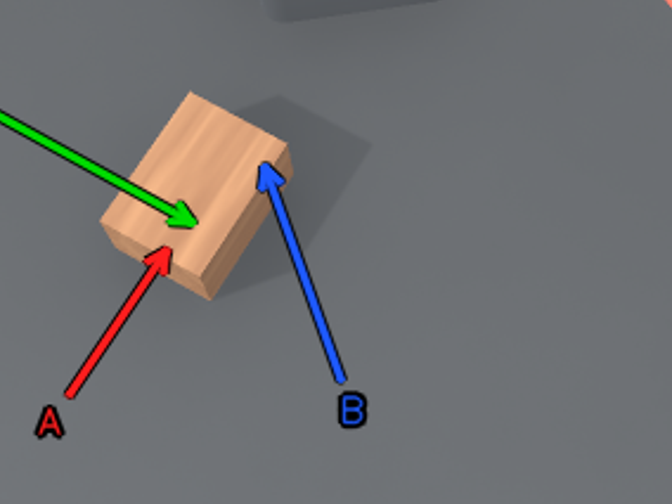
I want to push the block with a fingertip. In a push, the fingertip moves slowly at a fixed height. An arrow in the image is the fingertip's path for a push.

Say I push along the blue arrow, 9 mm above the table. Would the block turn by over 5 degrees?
Yes.
